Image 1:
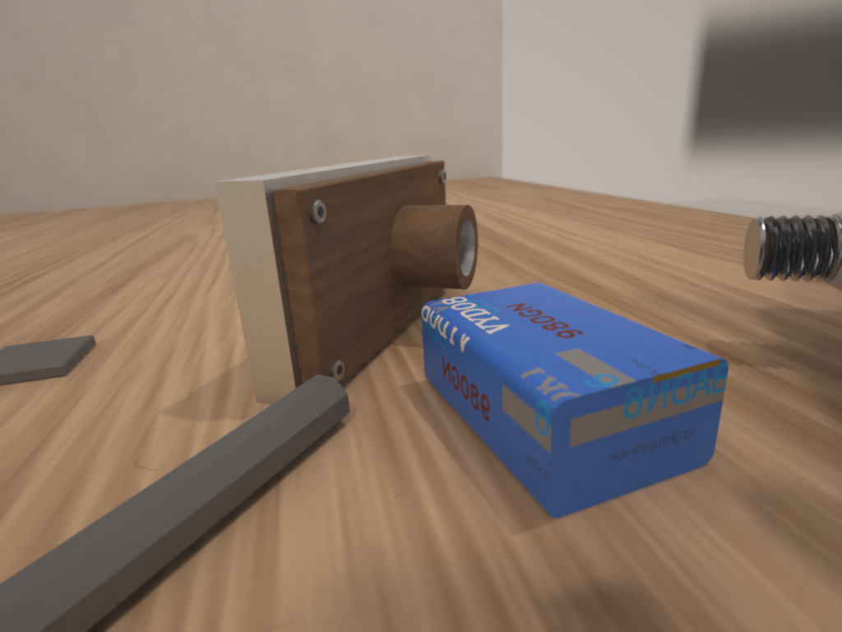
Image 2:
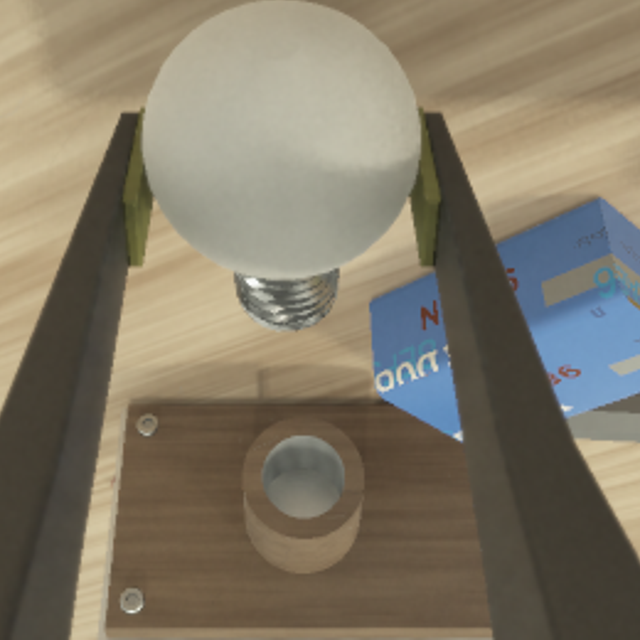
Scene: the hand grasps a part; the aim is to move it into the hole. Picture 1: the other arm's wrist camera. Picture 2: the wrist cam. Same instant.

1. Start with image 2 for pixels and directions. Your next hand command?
Shift the part 4 mm to the right and 1 mm away from the viewer. Then slide it straight in.
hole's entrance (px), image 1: (467, 247)
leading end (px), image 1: (751, 248)
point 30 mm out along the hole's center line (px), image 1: (567, 250)
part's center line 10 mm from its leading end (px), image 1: (797, 248)
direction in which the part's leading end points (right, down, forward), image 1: [-0.94, -0.05, 0.34]
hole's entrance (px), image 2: (303, 475)
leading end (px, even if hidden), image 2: (287, 286)
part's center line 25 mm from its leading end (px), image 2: (283, 197)
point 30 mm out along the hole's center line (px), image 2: (305, 411)
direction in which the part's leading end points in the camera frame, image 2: [0.02, 0.69, 0.73]
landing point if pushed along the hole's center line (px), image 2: (285, 479)
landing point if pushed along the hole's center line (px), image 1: (470, 242)
